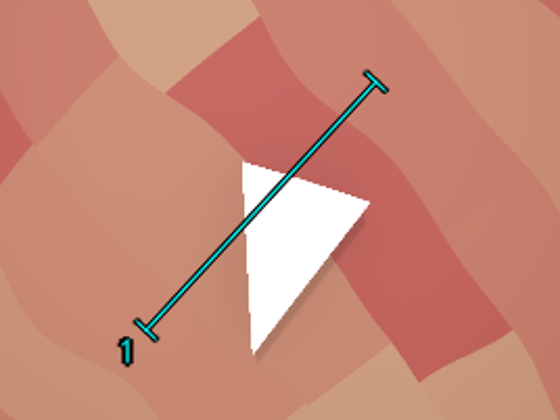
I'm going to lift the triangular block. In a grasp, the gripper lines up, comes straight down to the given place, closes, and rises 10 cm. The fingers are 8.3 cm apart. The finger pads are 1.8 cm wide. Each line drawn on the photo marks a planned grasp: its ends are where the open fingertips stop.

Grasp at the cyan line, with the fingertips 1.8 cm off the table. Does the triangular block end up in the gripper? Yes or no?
No
